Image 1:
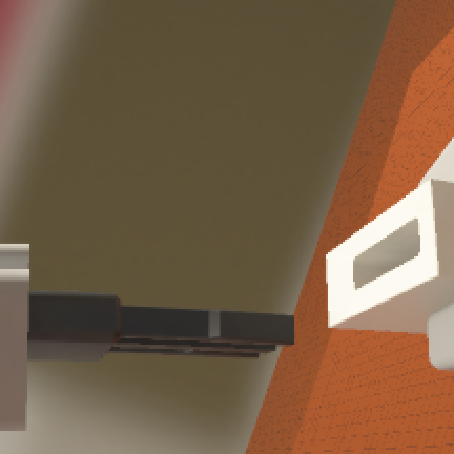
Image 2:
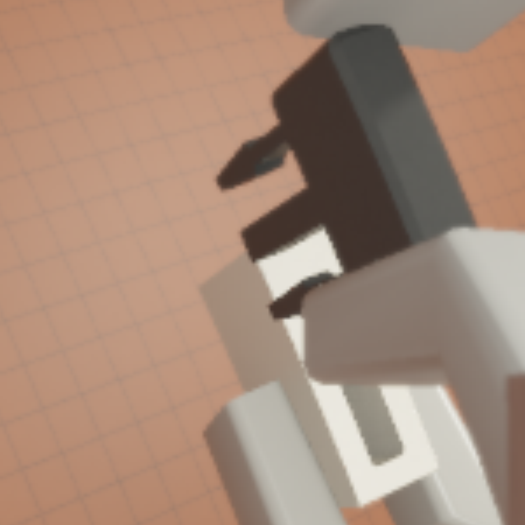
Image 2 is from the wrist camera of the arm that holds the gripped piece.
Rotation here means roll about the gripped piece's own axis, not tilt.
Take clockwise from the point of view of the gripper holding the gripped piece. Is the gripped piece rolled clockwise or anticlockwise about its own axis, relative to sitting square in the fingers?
anticlockwise
